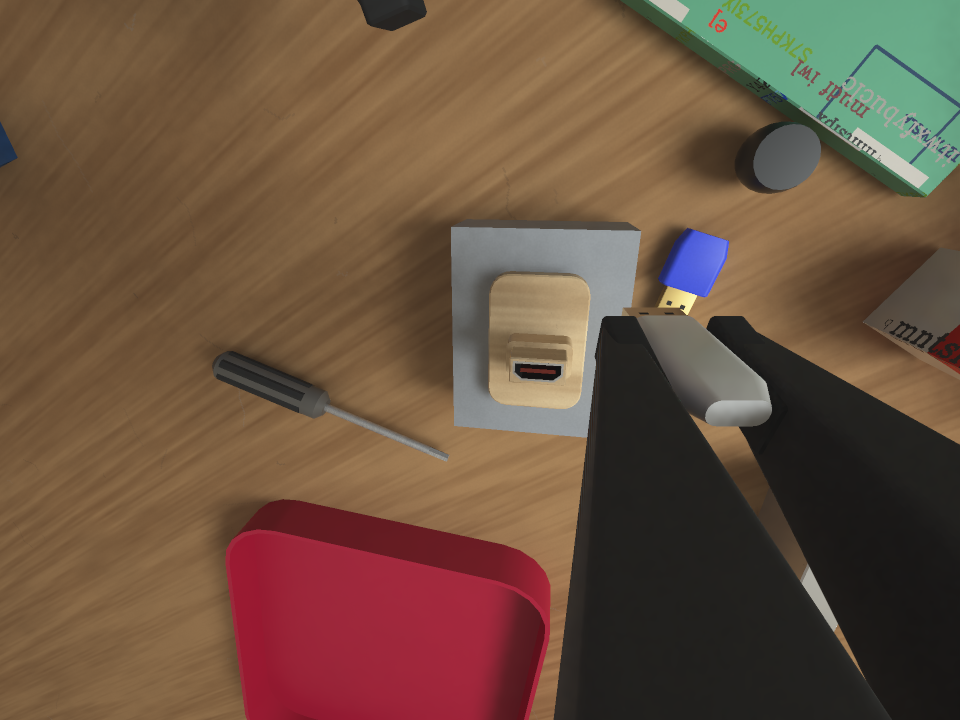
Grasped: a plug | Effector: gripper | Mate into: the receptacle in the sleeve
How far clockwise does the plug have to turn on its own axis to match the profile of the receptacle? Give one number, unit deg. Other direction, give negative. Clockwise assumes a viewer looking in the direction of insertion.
-0.2

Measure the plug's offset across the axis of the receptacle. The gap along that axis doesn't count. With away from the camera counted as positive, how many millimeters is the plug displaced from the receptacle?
-18.0 mm

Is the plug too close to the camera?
Yes.
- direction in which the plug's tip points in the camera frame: [0.00, -0.45, 0.89]
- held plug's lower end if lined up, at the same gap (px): (535, 397)
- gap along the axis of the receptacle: 17.9 mm
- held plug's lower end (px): (648, 315)
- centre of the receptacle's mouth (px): (537, 372)
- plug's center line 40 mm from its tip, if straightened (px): (692, 381)
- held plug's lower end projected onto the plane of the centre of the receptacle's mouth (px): (637, 297)

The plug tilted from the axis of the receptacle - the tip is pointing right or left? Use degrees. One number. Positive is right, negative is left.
-7.8

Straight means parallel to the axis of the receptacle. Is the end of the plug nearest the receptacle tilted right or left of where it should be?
left

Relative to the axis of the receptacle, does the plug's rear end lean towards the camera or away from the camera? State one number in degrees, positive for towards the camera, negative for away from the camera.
-7.4

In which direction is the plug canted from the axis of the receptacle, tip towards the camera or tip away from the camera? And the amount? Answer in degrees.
towards, 7.4°
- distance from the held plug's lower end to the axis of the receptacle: 37.5 mm
